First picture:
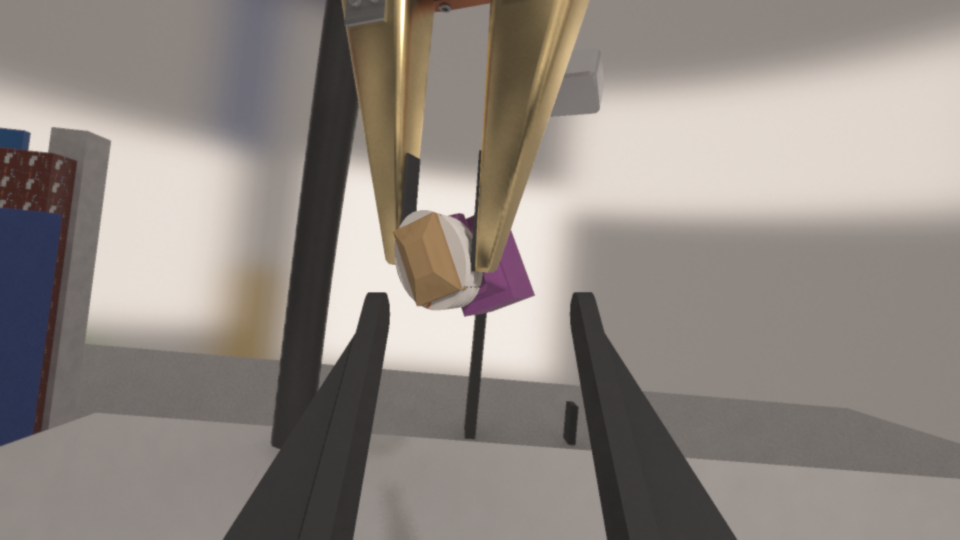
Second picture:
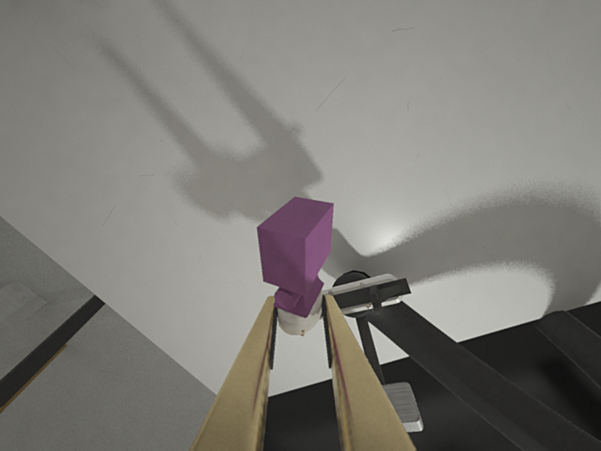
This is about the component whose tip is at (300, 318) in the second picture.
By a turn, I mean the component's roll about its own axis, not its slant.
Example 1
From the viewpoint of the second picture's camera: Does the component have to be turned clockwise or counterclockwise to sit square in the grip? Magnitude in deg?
25° counterclockwise
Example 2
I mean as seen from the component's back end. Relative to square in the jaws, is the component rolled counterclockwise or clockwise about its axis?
clockwise
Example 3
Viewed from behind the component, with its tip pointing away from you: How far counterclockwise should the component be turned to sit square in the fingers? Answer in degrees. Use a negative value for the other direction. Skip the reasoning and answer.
25
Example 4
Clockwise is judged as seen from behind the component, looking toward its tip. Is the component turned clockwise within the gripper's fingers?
yes
